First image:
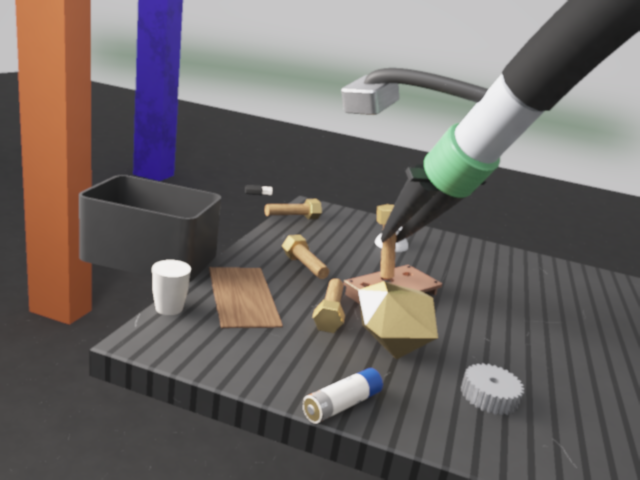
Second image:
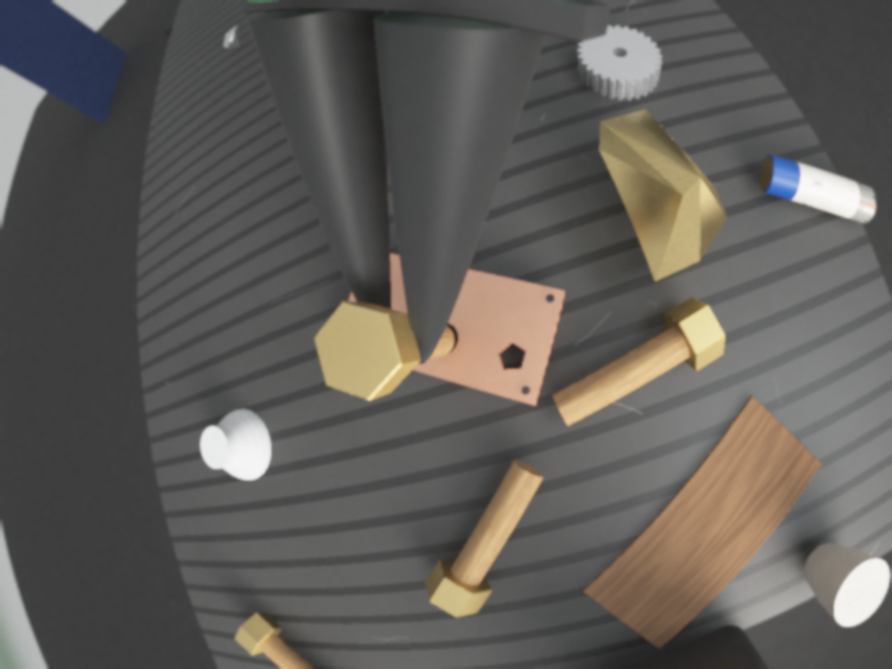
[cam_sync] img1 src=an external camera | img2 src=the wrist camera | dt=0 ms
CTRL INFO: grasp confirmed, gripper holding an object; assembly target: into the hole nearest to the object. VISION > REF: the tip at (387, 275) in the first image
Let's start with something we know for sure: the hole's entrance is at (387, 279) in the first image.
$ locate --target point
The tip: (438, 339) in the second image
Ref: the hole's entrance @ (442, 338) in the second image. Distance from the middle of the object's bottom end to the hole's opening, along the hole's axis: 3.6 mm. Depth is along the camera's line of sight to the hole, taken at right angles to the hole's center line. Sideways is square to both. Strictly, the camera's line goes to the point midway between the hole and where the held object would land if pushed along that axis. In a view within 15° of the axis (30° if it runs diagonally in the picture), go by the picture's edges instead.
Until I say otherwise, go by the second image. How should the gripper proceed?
Tilt the object's rear end 8° toward the top of the picture and 4° to the far side, pivoting on its tip. Move the object 1.5 mm toward the top of the picture. Then push it straight in.
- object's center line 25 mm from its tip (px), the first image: (388, 255)
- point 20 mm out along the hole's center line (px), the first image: (390, 263)
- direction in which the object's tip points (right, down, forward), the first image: [-0.01, 0.96, 0.29]
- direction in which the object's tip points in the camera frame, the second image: [0.27, -0.01, 0.96]
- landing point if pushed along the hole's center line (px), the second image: (440, 340)
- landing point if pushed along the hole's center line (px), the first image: (386, 278)
